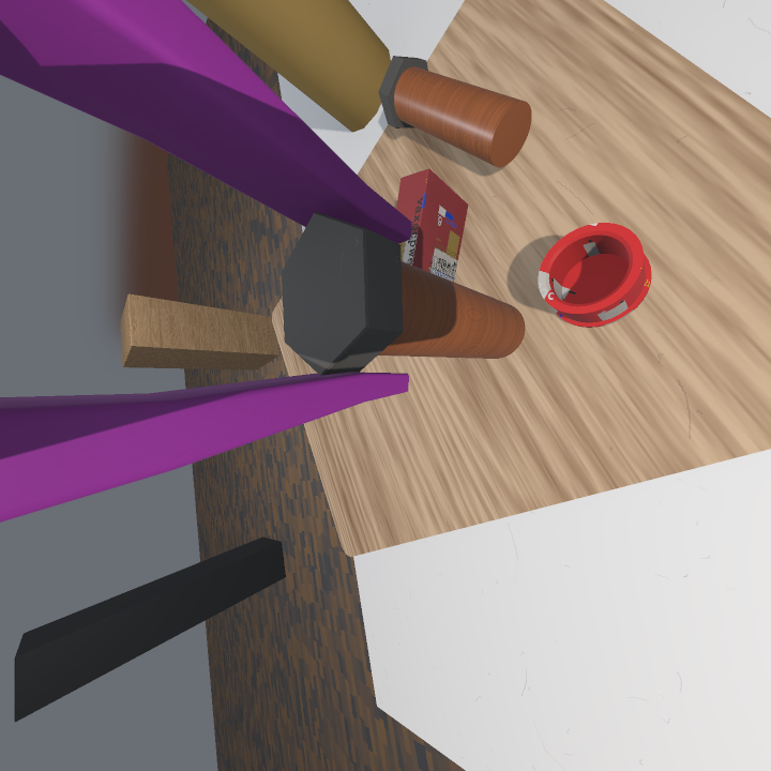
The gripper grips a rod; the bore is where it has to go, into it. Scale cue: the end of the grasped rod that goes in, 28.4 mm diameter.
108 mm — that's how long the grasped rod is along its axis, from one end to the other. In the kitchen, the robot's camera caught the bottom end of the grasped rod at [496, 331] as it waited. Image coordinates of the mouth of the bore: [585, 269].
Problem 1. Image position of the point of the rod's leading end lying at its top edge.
[495, 303]
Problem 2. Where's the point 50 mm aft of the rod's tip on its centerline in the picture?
[444, 320]
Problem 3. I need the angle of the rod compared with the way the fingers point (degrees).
2°
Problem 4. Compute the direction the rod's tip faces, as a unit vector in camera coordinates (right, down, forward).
[0.68, -0.06, 0.73]
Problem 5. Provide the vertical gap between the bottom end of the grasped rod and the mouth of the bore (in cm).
0.36 cm
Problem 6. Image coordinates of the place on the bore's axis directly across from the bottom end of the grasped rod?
[584, 267]
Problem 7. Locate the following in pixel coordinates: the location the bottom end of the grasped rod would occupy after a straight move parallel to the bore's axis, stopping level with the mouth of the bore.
[498, 332]
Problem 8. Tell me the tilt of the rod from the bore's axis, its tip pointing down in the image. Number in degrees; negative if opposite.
-2
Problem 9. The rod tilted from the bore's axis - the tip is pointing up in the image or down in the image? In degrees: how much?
up, 2°
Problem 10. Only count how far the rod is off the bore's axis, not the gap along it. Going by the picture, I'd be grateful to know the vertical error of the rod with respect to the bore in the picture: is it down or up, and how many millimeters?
Down, 23.0 mm
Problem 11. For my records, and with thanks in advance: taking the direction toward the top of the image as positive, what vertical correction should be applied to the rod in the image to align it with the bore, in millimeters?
+23.0 mm
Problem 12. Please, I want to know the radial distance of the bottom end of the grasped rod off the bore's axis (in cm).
4.41 cm
